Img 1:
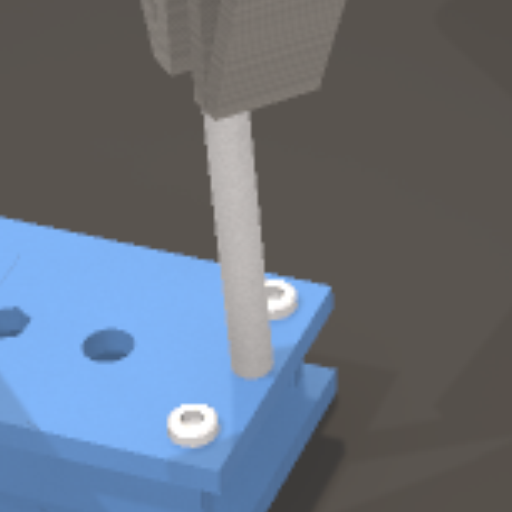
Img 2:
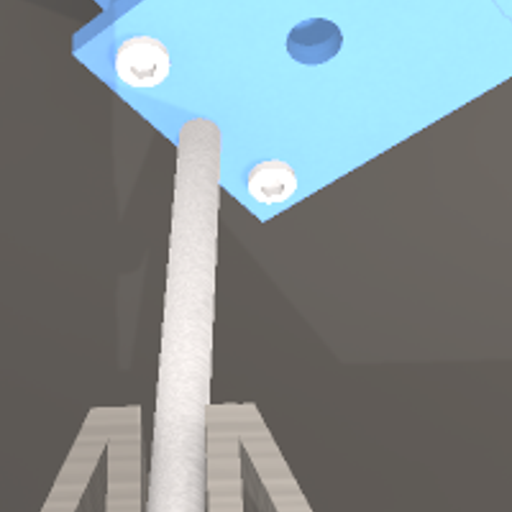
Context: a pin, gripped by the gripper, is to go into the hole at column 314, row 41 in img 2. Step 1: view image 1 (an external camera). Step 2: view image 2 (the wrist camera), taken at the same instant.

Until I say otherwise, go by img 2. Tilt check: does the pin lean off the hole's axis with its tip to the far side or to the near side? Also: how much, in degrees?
4° to the far side
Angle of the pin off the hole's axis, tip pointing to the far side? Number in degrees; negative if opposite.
+4
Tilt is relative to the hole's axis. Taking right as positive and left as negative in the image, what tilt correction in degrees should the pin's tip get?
-4°
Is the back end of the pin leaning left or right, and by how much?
Left, 4°
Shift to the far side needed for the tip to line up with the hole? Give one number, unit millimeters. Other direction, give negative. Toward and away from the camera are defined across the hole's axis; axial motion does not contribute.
-11
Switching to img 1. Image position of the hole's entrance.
x=108, y=345
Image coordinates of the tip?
x=252, y=363
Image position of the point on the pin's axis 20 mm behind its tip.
x=239, y=239
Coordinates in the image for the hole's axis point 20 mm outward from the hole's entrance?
x=94, y=211
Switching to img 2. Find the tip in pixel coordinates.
x=200, y=135
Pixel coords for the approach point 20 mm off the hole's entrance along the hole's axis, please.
x=333, y=166
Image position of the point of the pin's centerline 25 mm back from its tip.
x=190, y=284
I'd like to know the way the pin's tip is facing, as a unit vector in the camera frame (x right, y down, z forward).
[0.04, -0.75, 0.66]
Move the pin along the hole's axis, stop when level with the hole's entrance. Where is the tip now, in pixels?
x=200, y=133
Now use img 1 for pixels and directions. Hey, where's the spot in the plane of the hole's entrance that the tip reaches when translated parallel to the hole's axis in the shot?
x=252, y=366
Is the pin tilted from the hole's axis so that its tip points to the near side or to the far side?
Far side
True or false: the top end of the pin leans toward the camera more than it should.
True
